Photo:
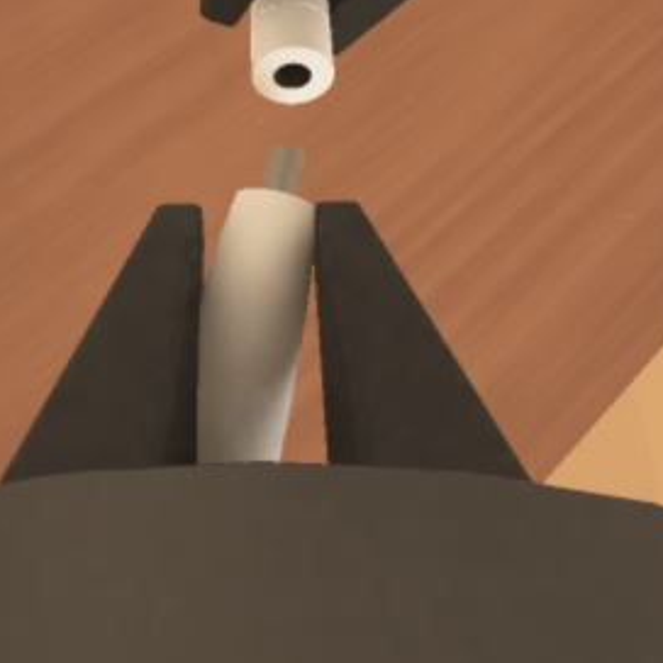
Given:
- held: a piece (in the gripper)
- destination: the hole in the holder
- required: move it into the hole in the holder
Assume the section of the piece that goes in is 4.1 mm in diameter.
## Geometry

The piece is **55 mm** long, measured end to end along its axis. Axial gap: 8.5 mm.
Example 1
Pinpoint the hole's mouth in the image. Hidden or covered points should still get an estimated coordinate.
(292, 76)
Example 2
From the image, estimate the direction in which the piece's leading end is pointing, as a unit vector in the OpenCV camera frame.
[0.23, -0.92, 0.31]
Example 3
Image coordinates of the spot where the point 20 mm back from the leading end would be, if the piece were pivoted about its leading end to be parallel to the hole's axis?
(295, 305)
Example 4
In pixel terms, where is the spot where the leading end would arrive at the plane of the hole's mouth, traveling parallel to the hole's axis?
(285, 97)
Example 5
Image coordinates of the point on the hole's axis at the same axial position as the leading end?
(295, 131)
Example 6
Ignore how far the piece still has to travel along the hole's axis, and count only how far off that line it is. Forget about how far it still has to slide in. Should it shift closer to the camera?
Yes
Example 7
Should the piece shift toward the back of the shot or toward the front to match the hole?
Toward the front
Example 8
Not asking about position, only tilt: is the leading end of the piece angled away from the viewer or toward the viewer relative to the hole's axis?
toward
